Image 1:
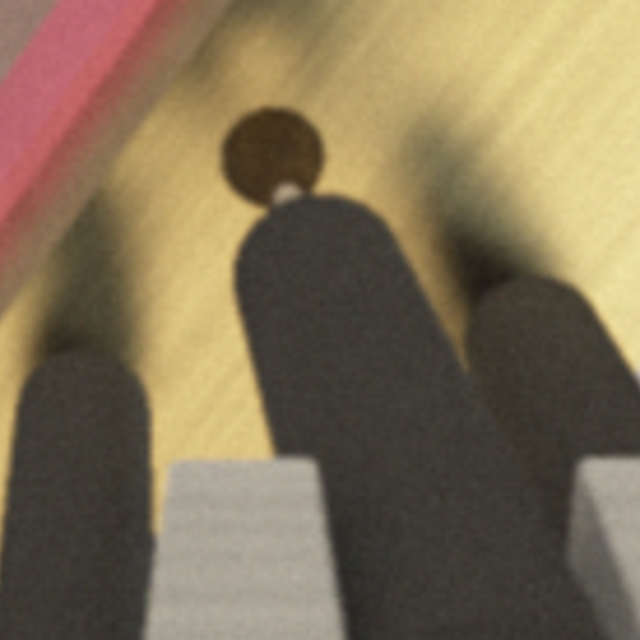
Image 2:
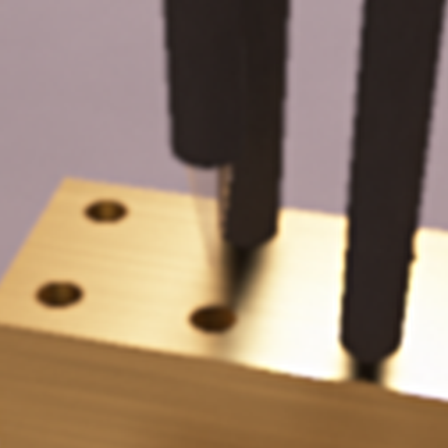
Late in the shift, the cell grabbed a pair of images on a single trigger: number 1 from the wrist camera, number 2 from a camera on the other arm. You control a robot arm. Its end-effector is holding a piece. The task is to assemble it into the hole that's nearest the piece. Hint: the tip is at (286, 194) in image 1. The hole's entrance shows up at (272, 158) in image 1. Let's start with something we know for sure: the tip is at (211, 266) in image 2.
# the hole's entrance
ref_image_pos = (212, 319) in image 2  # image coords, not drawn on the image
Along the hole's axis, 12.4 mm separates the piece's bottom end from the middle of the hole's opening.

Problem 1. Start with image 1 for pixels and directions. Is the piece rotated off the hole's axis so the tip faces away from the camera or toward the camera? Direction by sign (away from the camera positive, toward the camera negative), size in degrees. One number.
1

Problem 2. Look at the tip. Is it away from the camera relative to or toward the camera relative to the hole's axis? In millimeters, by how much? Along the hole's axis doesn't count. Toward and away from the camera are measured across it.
Away, 0.1 mm

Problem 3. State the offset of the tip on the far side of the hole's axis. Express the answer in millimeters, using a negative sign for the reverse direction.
0.1

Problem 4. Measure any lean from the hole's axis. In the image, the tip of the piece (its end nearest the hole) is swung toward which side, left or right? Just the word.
left

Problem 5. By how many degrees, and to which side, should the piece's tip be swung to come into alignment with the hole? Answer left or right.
2 degrees, right
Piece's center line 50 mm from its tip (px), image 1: (355, 374)
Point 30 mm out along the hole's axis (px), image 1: (295, 252)
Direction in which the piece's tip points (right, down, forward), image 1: [-0.03, -0.36, 0.93]
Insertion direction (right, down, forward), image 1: [0.00, -0.39, 0.92]
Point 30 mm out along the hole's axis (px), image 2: (213, 191)
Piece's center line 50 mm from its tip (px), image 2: (203, 25)
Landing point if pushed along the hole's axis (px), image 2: (211, 317)
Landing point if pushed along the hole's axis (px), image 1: (277, 158)
